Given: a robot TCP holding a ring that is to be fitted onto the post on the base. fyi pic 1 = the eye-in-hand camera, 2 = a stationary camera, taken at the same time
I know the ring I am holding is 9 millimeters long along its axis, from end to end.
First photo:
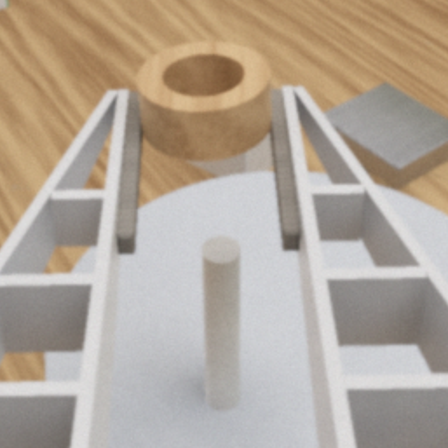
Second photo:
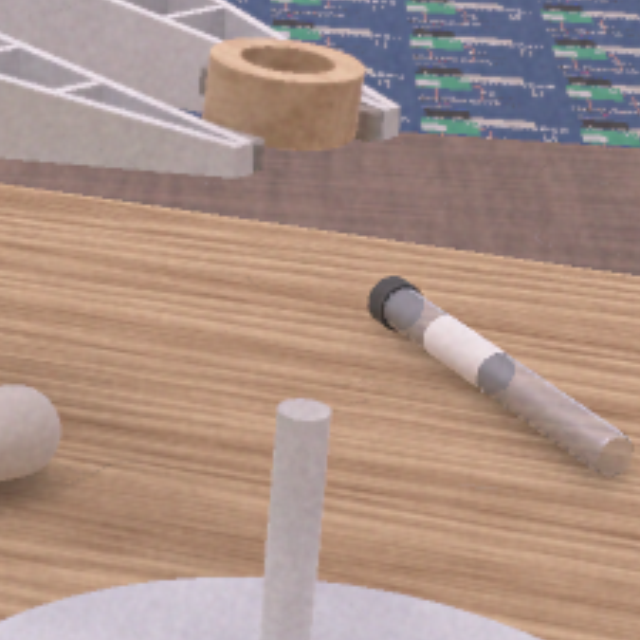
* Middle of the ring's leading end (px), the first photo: (207, 124)
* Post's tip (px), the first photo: (221, 249)
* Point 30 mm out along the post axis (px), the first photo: (219, 111)
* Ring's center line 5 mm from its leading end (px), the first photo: (205, 96)
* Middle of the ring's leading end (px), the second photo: (278, 126)
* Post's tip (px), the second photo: (304, 409)
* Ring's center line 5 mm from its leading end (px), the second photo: (283, 88)
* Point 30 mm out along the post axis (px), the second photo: (323, 187)
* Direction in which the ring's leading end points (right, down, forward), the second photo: [-0.11, 0.92, 0.38]
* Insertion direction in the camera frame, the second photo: [-0.05, 0.92, 0.38]
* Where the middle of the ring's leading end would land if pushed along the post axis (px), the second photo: (259, 380)
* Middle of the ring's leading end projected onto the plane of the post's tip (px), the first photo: (210, 291)

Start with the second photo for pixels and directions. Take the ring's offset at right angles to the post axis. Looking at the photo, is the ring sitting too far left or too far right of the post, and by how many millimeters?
Too far left, 6 mm

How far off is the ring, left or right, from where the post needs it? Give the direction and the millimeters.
6 mm left

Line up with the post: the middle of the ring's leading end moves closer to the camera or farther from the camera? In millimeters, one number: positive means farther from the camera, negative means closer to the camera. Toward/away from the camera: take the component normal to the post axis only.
-8

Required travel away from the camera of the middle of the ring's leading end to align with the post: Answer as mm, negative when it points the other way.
-8

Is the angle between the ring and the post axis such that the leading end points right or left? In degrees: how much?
3° left
